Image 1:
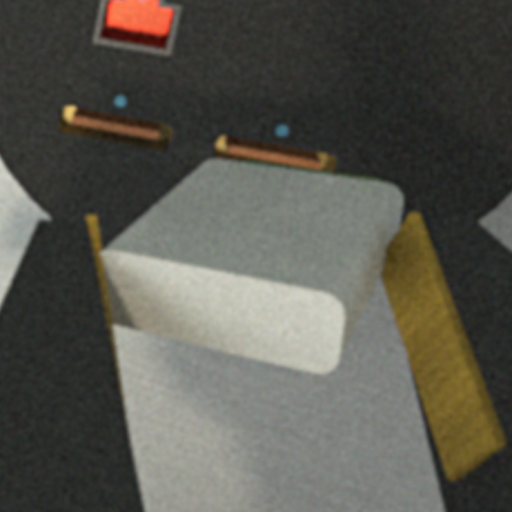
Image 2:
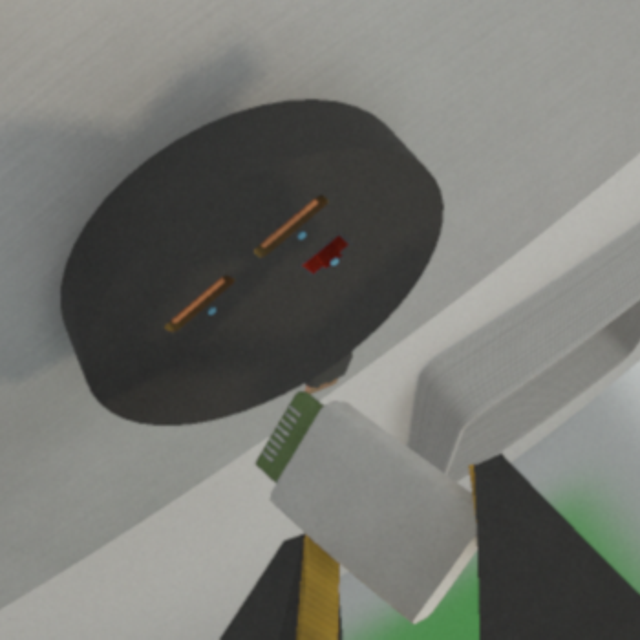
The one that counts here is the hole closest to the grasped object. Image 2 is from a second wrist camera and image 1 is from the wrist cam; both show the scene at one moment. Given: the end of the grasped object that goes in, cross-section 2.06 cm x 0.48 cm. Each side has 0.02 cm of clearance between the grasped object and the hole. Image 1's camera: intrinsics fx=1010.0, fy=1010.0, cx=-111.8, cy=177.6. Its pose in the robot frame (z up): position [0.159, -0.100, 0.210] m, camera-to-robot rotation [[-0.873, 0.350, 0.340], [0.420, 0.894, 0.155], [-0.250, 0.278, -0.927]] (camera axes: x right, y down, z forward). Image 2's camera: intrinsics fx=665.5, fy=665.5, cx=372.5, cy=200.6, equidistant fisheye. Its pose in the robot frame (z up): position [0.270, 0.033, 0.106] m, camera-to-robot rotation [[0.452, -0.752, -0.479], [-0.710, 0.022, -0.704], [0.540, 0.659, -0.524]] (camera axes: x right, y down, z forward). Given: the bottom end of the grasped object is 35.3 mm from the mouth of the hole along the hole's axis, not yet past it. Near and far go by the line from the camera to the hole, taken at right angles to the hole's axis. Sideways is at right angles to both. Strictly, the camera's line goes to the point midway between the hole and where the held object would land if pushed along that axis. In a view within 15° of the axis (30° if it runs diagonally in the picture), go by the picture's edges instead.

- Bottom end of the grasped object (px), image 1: [309, 183]
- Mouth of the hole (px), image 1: [274, 158]
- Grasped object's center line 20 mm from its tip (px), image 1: [276, 225]
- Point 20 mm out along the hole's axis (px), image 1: [287, 190]
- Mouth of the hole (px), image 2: [199, 304]
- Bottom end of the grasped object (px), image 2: [280, 428]
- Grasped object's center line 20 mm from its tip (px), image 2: [344, 482]
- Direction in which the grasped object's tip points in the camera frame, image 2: [-0.73, -0.39, 0.57]
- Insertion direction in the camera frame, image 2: [-0.54, -0.66, 0.52]
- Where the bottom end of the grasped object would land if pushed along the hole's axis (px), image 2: [212, 310]
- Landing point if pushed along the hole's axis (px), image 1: [282, 128]
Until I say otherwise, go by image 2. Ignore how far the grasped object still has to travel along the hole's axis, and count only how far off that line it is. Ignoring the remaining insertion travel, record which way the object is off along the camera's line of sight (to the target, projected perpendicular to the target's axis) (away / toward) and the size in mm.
Away, 5 mm
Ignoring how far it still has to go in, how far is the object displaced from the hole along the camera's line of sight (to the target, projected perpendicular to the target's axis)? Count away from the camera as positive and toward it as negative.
+5 mm
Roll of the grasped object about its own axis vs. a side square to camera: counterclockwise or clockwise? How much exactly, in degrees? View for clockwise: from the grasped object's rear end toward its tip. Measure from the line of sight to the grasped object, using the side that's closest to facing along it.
21° counterclockwise
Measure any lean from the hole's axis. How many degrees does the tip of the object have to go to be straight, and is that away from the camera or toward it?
11°, toward the camera
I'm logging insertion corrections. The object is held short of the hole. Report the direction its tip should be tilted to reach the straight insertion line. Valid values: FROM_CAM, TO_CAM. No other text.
TO_CAM
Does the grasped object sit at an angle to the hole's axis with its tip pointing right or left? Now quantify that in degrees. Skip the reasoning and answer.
15° left
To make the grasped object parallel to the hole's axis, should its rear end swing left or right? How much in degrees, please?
15° left
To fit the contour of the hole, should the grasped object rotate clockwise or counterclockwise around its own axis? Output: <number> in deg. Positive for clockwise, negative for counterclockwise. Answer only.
8
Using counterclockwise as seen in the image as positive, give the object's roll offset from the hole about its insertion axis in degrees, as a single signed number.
8
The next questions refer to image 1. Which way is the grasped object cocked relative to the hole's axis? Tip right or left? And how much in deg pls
18° right
